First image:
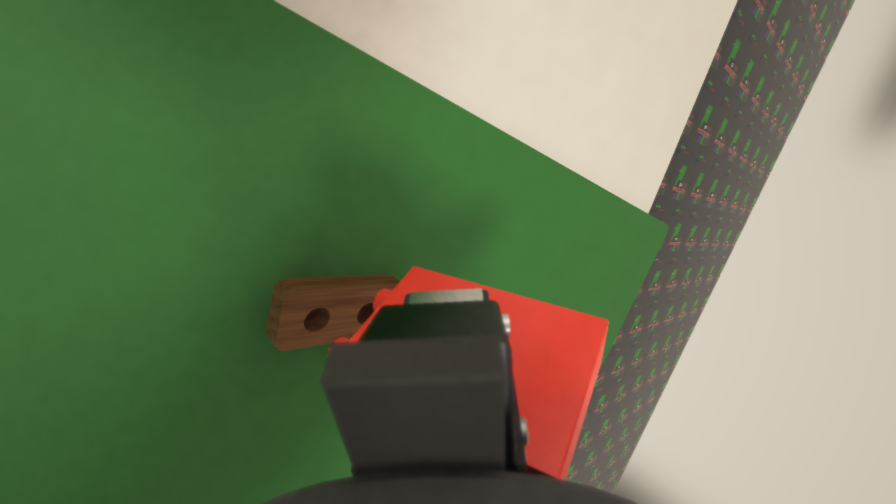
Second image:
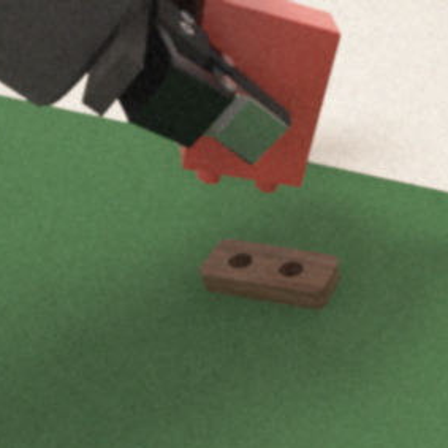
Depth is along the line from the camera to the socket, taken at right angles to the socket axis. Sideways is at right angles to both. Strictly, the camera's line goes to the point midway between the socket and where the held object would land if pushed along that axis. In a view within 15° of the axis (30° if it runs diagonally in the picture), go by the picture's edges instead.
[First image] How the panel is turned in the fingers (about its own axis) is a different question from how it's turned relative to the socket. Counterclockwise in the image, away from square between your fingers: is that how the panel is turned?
Yes

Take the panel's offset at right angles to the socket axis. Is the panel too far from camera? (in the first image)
No

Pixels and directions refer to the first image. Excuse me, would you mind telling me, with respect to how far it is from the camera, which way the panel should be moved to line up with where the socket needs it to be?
Farther from the camera

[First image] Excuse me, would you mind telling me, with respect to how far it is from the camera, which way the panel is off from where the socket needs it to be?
Too near the camera

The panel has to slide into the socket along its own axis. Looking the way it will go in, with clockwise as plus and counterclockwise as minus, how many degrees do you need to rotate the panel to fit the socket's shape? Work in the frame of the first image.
+31.3°

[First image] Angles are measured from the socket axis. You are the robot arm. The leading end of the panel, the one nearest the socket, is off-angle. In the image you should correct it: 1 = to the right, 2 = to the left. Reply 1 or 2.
1

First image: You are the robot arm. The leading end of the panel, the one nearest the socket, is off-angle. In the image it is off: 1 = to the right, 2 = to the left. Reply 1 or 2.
2
